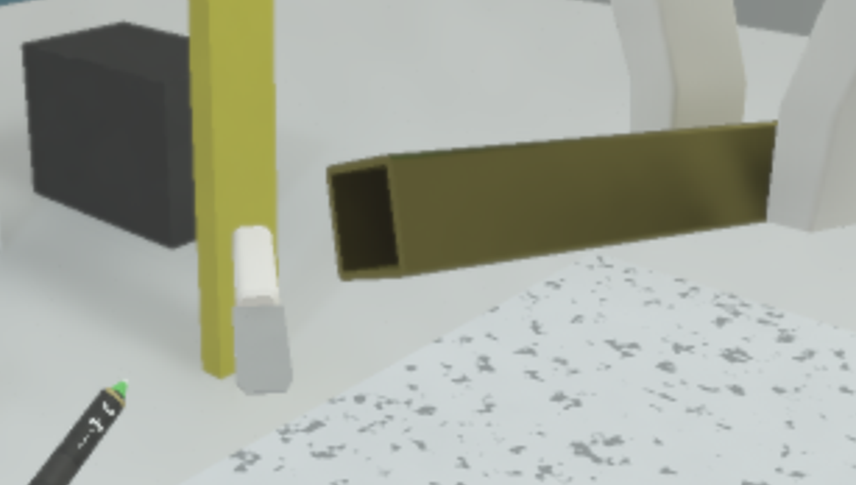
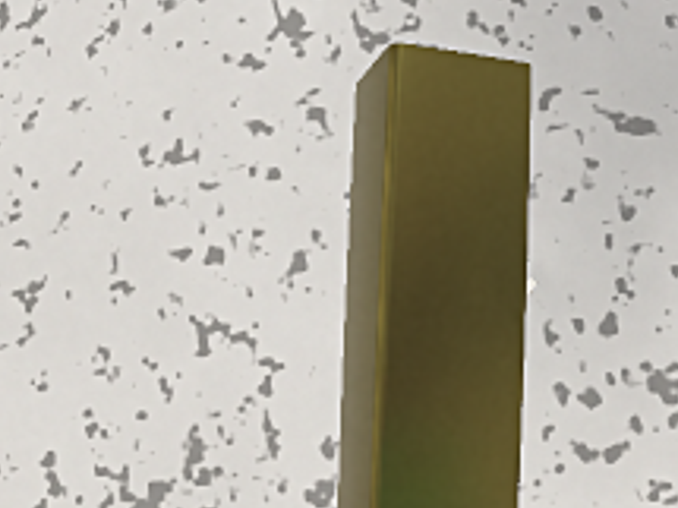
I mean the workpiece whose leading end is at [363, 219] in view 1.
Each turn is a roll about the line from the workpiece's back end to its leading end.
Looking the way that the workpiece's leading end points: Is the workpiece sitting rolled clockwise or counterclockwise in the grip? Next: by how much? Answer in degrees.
17.3 degrees clockwise
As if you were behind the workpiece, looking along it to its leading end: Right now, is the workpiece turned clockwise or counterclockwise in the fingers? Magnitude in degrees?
17.3 degrees clockwise
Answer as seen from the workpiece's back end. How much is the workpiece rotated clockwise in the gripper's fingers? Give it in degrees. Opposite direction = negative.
17.3
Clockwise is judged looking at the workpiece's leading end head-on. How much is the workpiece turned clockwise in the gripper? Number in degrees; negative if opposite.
-17.3
